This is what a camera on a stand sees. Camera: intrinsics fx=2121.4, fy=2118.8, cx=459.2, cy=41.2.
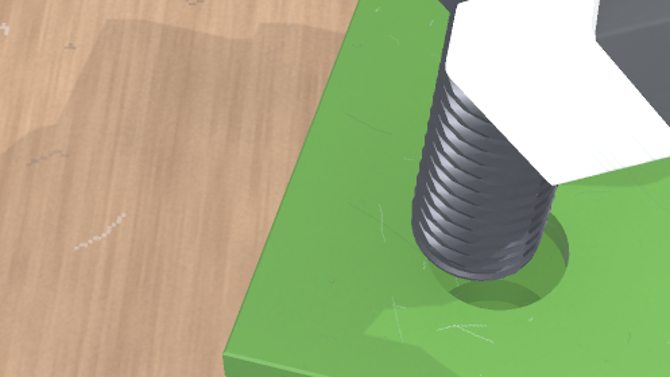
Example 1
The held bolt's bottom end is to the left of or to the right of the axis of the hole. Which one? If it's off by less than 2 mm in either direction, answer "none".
left
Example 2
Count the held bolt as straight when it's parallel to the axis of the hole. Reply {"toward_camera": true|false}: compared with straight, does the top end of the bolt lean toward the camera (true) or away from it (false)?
{"toward_camera": true}
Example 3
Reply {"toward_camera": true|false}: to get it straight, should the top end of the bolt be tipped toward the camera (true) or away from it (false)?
{"toward_camera": false}
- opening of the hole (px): (498,249)
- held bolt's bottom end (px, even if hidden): (475,226)
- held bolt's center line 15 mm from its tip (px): (489,169)
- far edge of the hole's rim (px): (501,191)
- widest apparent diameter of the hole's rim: 142 px
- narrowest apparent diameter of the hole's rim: 118 px
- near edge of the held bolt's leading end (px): (472,279)
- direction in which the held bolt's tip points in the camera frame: [-0.12, 0.61, 0.79]
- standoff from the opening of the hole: 5.6 mm
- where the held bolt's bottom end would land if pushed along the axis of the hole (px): (474,248)
